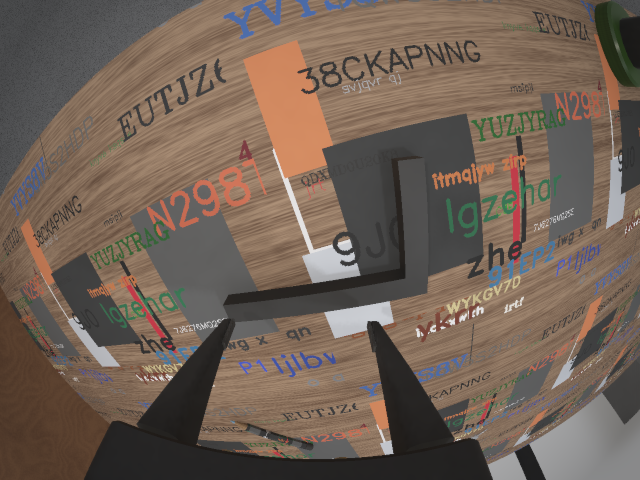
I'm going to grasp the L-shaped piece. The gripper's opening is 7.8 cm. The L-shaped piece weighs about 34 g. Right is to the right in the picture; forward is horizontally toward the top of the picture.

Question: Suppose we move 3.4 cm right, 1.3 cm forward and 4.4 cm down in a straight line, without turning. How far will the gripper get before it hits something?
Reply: About 2.1 cm
